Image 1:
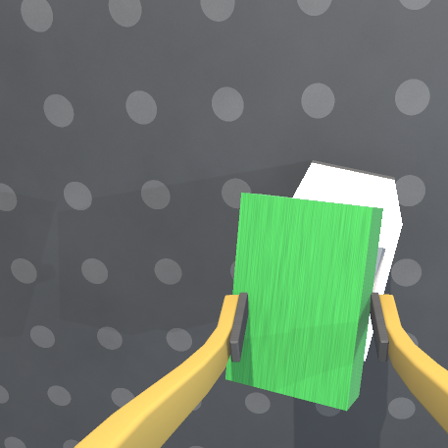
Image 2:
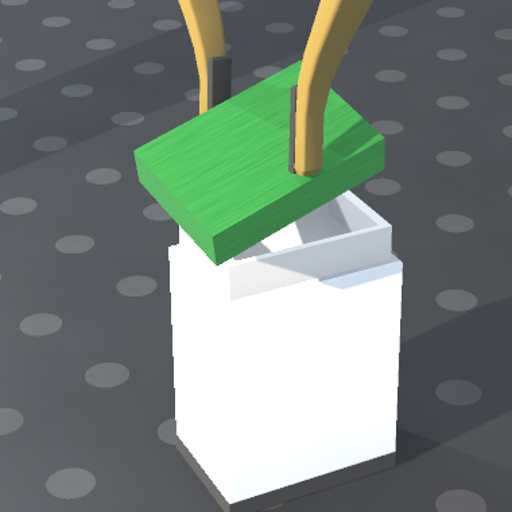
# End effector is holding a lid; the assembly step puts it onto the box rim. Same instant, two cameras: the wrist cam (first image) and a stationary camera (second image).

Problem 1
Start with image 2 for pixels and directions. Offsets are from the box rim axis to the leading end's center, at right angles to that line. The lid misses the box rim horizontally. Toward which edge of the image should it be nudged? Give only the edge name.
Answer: right

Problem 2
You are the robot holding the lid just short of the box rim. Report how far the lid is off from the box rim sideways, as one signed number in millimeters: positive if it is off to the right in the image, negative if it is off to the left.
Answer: -6.9 mm

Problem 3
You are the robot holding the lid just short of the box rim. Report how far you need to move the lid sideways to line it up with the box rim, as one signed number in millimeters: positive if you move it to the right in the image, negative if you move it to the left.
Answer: +6.9 mm

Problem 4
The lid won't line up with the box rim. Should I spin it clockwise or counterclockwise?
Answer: Spin it 8° clockwise.

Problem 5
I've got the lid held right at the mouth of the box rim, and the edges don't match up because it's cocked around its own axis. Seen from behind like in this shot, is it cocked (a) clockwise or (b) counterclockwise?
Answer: b

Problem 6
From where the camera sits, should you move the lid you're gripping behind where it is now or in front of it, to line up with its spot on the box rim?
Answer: Behind

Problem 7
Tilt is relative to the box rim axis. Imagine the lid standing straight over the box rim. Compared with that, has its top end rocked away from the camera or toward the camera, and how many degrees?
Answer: Toward the camera, 21 degrees.

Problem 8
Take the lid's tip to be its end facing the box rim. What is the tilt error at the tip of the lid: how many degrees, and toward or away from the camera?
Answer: 21° away from the camera

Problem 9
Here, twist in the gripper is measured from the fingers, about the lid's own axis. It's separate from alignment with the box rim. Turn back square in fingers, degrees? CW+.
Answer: -7°

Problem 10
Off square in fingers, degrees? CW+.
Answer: +7°

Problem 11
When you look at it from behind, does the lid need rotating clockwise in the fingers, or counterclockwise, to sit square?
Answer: counterclockwise

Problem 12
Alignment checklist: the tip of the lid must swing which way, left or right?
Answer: left

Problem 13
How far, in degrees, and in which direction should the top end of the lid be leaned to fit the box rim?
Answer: 3° to the right
